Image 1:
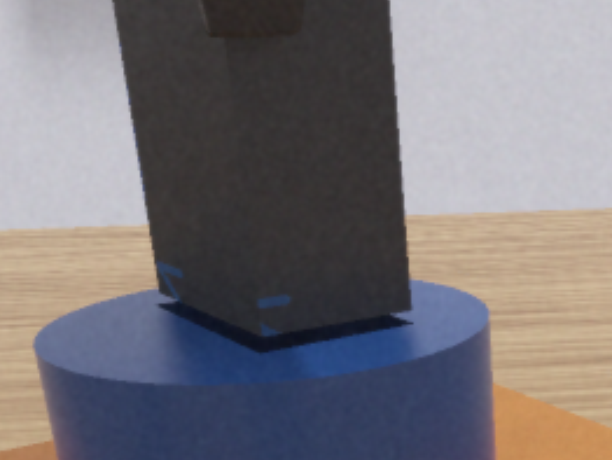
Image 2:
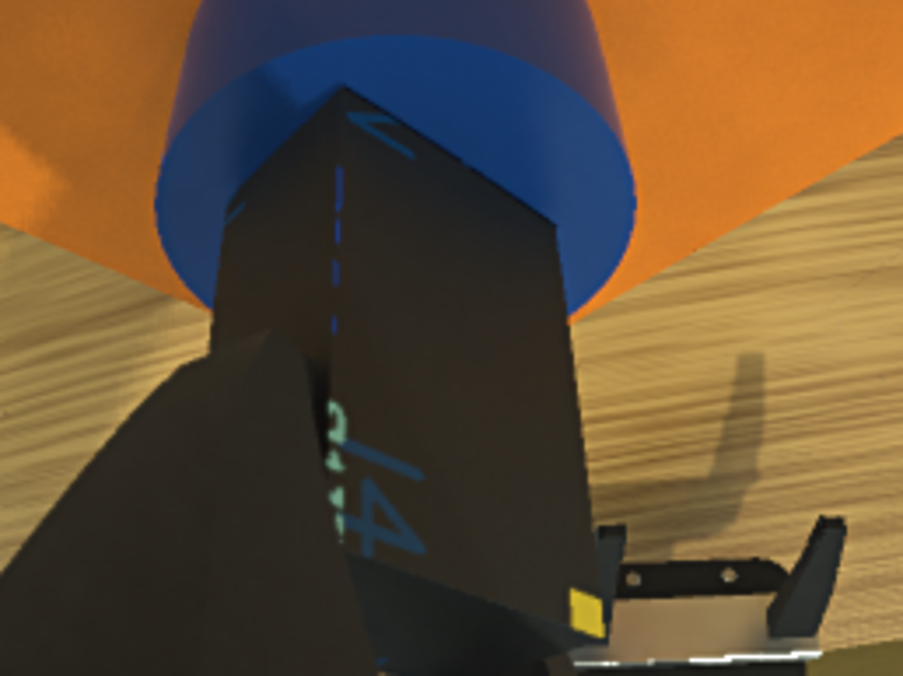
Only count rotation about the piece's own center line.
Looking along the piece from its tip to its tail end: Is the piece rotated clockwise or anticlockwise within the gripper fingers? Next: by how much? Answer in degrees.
Clockwise, 19 degrees
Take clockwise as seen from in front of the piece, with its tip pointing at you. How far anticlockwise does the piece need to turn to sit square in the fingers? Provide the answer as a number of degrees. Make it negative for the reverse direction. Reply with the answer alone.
19
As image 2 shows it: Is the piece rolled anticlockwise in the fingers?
Yes
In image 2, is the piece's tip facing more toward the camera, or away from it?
Away
